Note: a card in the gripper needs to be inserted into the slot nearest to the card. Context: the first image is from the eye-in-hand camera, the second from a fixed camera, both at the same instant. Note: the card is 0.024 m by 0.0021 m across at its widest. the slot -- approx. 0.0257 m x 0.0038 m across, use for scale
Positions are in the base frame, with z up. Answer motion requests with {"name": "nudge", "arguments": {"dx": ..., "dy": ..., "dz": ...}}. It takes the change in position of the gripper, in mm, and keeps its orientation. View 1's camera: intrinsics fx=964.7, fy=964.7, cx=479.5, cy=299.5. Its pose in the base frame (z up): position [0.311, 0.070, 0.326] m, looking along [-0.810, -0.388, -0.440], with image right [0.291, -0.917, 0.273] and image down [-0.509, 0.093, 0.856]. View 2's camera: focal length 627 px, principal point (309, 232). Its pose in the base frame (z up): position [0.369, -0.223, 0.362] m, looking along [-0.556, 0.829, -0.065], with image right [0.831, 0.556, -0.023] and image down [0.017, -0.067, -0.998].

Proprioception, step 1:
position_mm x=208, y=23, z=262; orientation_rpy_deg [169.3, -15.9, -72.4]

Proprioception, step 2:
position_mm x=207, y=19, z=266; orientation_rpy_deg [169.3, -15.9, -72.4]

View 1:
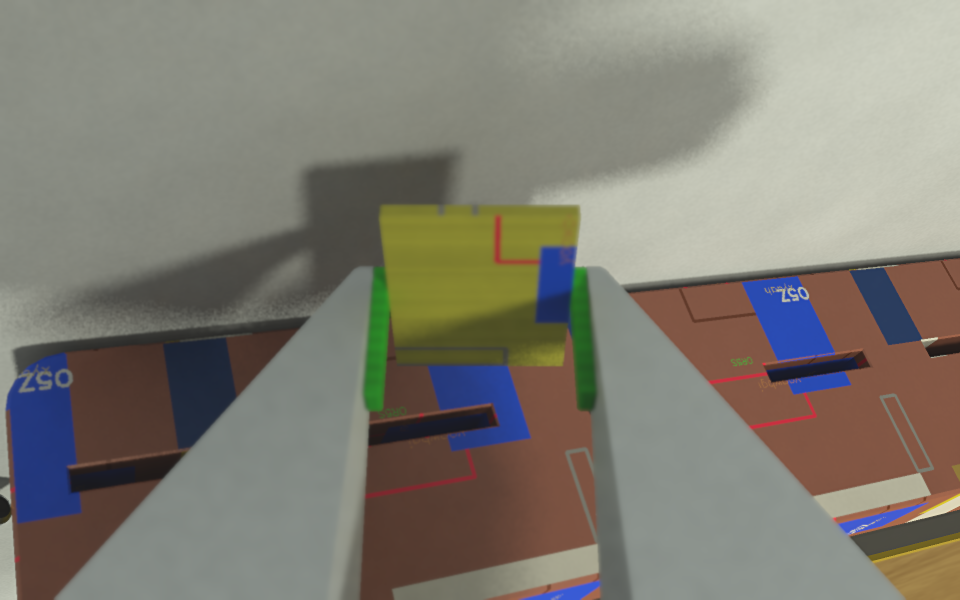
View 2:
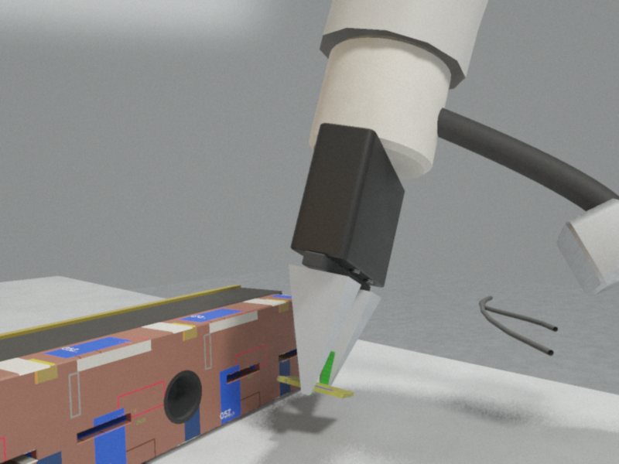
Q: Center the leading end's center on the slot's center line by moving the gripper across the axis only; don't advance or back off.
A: {"name": "nudge", "arguments": {"dx": 0, "dy": 1, "dz": -2}}
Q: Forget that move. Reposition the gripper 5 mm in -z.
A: {"name": "nudge", "arguments": {"dx": 0, "dy": 0, "dz": -5}}
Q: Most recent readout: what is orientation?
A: [169.3, -15.9, -72.4]
